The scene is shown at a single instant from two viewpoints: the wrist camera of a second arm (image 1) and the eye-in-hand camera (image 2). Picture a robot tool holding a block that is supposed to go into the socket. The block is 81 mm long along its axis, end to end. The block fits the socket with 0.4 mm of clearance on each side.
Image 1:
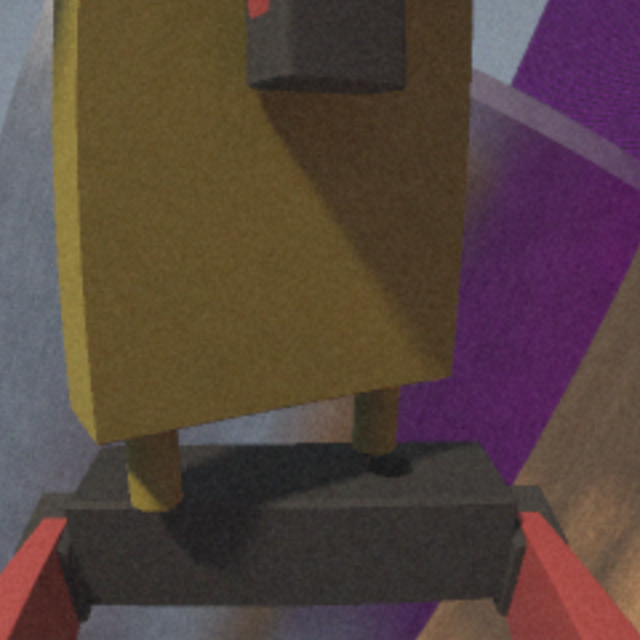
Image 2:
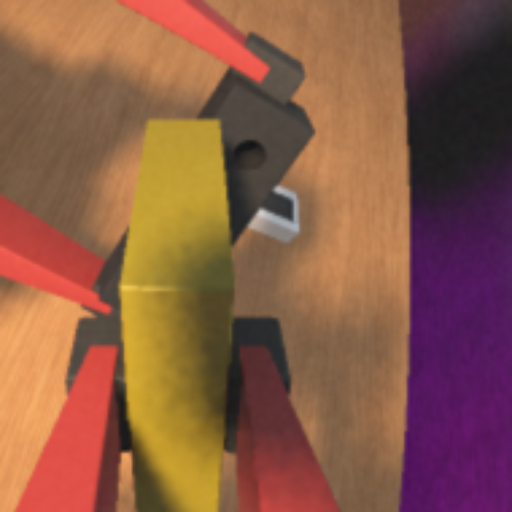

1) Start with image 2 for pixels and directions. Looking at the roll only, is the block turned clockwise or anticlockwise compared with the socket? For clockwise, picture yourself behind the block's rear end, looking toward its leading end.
Anticlockwise
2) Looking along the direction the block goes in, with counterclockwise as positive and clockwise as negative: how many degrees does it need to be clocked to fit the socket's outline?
-30.0°
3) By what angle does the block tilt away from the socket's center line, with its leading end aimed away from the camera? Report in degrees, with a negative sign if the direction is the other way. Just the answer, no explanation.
-1.1
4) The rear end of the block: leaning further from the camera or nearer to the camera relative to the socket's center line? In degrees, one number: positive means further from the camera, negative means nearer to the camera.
+1.1
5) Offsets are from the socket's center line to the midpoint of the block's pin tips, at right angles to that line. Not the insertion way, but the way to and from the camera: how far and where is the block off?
4.0 mm too close to the camera
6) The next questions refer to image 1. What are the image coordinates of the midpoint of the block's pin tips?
(273, 473)
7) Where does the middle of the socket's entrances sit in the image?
(274, 466)
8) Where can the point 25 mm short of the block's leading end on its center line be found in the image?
(274, 326)
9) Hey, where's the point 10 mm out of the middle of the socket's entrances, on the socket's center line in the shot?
(273, 415)
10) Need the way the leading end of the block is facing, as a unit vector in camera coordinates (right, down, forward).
[-0.02, 0.91, 0.42]
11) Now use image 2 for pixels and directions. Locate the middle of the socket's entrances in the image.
(208, 216)
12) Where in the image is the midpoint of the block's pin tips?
(183, 208)
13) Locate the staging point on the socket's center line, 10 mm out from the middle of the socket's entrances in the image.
(209, 234)
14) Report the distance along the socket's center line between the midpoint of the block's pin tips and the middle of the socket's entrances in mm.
2.6 mm
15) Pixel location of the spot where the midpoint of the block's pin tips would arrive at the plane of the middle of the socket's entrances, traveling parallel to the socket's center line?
(183, 204)
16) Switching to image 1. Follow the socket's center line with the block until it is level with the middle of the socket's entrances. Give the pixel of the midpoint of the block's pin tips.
(274, 486)
